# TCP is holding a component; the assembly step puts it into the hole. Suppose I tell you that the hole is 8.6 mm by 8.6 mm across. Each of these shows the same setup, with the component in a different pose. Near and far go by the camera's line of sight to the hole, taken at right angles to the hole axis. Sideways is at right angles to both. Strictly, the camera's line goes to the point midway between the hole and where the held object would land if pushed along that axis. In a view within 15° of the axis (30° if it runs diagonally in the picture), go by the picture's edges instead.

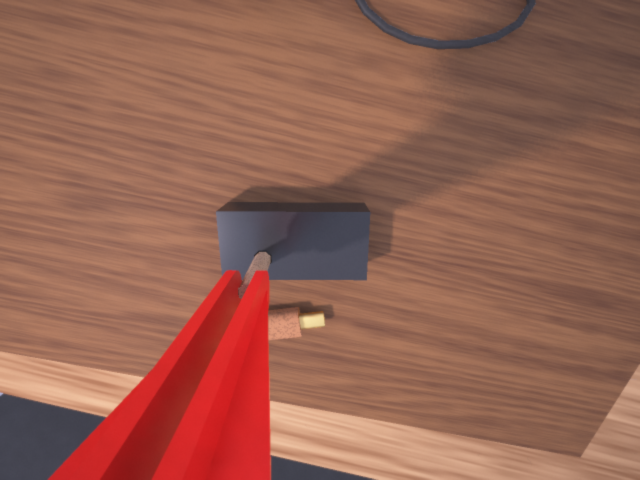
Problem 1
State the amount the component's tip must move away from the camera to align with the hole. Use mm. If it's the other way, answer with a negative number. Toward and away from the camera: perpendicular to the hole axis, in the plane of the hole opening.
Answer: 0
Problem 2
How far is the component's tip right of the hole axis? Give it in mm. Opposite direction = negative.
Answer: 0
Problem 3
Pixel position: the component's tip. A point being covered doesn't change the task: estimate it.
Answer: [262, 258]
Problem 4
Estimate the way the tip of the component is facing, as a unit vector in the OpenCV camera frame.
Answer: [0.00, -0.31, 0.95]

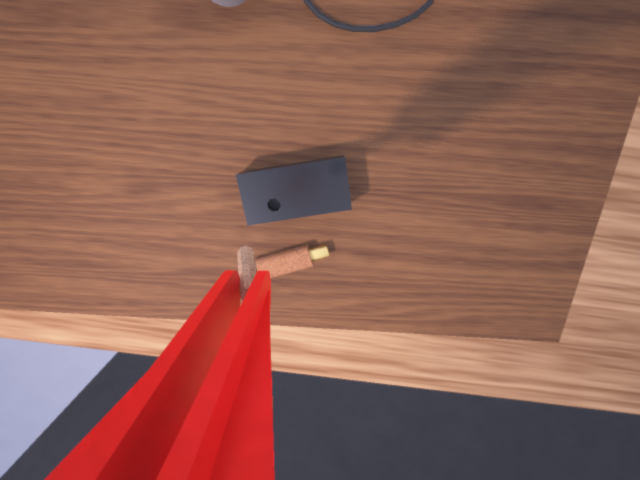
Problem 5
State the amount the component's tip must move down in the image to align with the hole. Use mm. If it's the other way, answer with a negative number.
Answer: -9
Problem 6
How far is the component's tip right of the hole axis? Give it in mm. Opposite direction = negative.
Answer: -5
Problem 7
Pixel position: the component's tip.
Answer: [245, 252]
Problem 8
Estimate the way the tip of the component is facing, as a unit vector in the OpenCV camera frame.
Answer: [-0.25, -0.42, 0.88]

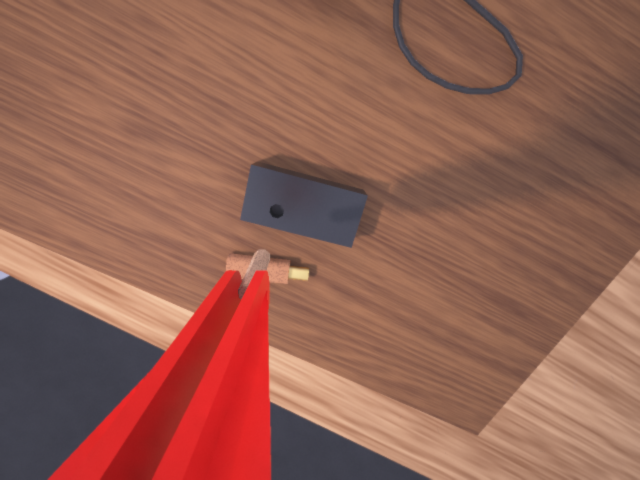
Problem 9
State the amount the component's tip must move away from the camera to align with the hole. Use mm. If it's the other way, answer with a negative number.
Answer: -10
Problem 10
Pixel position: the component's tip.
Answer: [262, 256]
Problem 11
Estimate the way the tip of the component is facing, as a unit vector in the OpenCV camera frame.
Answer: [0.00, -0.36, 0.93]
